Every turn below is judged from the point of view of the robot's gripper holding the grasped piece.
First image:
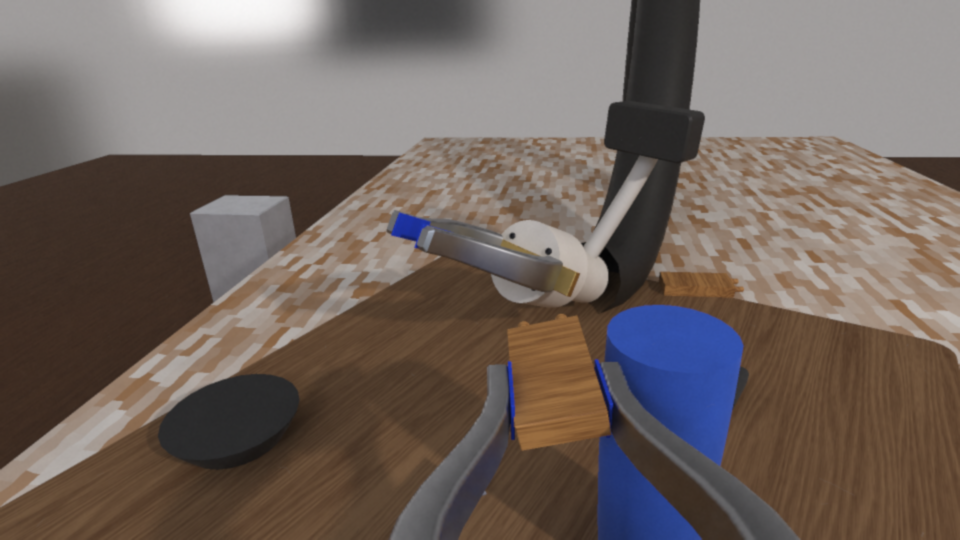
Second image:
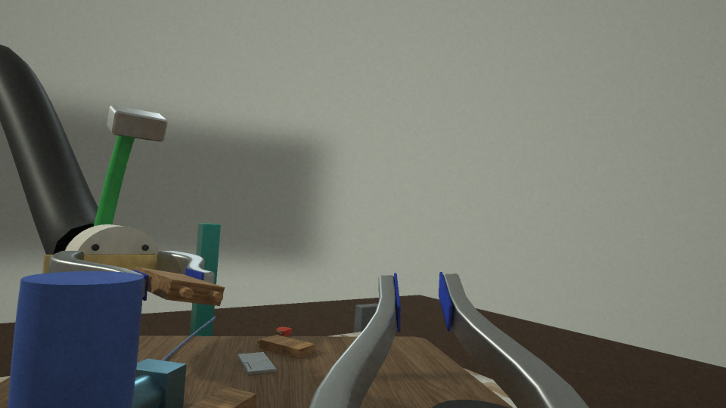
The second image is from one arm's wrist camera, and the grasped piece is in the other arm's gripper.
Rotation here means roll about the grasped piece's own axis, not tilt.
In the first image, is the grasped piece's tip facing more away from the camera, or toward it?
Away

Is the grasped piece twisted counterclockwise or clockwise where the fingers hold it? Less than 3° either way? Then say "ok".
Counterclockwise

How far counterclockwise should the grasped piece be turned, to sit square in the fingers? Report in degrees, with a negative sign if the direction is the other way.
-11
